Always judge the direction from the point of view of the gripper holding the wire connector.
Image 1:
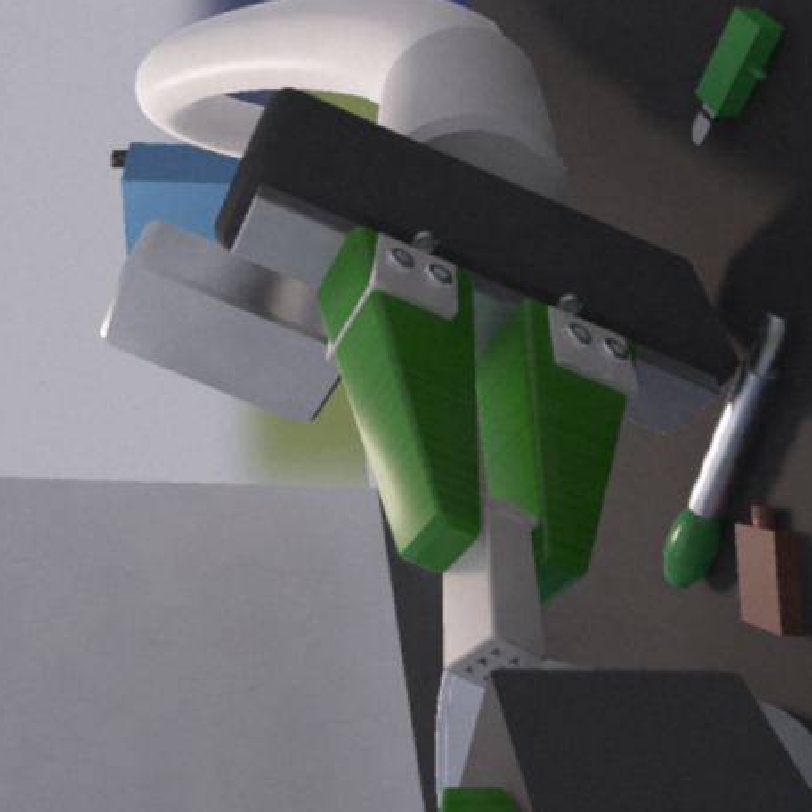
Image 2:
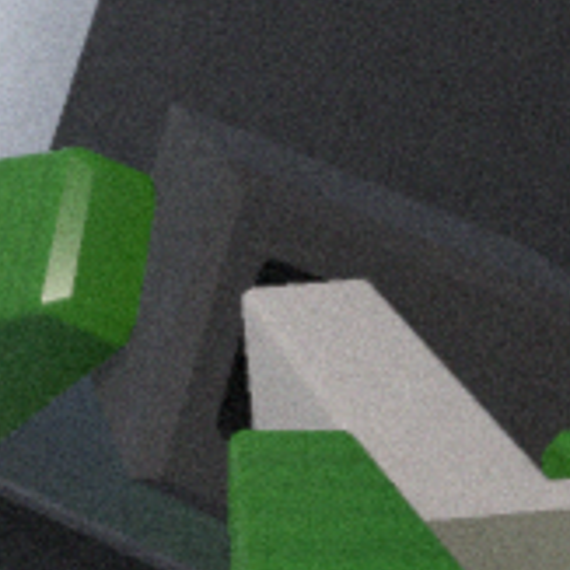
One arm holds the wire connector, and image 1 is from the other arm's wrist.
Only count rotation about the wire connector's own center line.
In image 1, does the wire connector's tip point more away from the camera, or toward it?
toward

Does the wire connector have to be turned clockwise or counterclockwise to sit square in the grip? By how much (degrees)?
5° clockwise
